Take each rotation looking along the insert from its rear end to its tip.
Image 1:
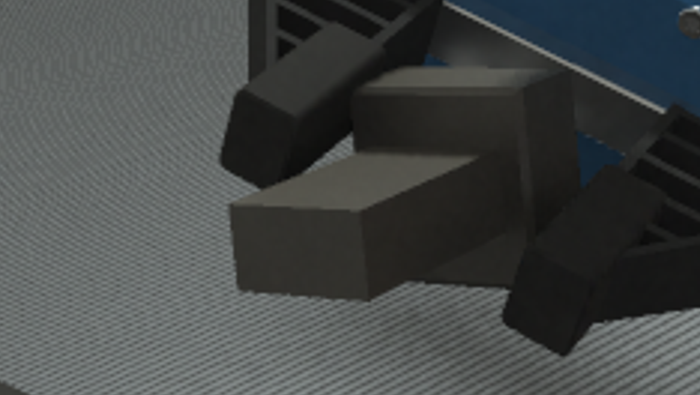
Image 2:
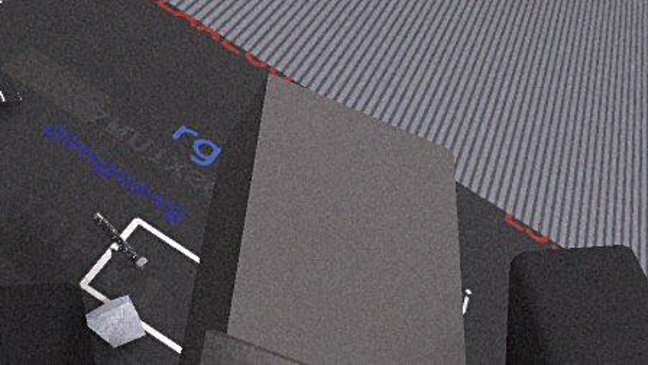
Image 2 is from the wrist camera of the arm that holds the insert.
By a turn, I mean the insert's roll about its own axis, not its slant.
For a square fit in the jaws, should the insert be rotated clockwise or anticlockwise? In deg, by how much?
anticlockwise, 28°
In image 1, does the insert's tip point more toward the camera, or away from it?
toward
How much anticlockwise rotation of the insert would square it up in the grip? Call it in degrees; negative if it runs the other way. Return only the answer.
+28
